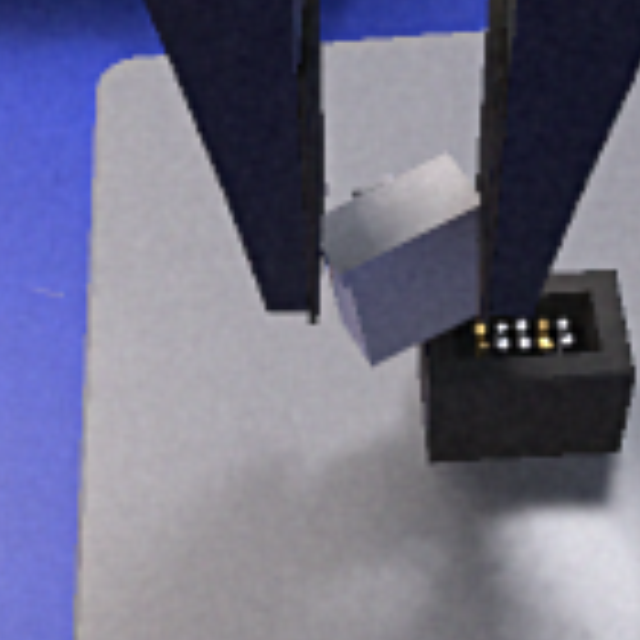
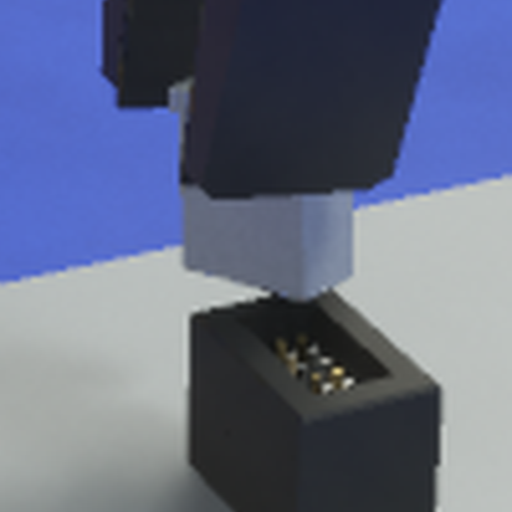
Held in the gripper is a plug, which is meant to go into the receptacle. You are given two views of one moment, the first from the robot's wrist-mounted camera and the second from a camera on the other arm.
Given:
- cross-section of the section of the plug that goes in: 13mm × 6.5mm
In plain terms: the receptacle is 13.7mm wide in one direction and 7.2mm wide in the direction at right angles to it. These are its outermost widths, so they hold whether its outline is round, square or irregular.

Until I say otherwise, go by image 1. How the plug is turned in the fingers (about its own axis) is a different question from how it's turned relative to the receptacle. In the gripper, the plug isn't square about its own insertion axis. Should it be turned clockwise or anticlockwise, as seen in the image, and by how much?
clockwise, 28°
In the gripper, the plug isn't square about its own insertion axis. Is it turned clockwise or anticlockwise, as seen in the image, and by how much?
anticlockwise, 28°
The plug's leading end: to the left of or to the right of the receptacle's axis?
left
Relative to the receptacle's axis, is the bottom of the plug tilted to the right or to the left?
right
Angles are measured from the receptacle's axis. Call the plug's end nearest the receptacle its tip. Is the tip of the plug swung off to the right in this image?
Yes.
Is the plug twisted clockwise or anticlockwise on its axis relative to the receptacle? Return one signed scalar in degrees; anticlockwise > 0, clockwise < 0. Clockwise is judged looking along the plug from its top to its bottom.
+23
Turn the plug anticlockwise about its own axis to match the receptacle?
no
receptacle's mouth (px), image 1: x=524, y=325
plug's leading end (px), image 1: x=416, y=315
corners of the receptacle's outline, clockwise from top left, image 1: x=449, y=299, x=591, y=290, x=602, y=351, x=456, y=360
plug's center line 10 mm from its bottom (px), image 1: x=402, y=253
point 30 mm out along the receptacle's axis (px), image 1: x=547, y=113
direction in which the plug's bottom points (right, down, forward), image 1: [0.23, 0.56, 0.79]
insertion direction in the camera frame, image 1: [0.11, 0.57, 0.82]
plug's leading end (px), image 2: x=267, y=275
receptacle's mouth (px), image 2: x=314, y=346
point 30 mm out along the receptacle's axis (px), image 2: x=329, y=3
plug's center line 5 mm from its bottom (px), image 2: x=266, y=218
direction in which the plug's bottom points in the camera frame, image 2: [0.00, 0.96, 0.27]
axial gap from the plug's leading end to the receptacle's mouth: 1.3 mm
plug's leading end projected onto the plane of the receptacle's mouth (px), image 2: x=267, y=288
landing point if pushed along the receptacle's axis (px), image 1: x=415, y=323
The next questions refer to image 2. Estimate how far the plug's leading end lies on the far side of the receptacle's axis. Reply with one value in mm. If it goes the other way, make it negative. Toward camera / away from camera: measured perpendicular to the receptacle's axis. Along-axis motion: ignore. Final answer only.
+9.6
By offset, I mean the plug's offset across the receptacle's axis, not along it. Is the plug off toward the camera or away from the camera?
away from the camera
